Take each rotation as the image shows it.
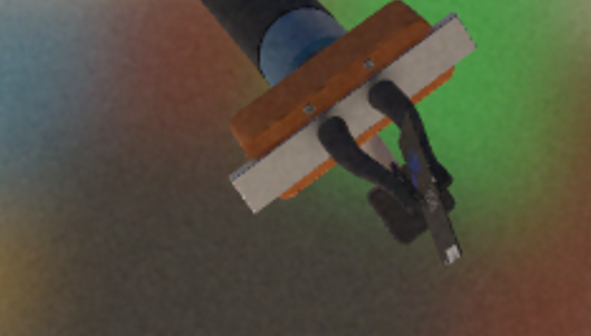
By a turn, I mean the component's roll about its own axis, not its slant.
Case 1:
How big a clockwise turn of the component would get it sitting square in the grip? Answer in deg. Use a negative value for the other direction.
-16
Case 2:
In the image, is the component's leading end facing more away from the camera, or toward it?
Toward
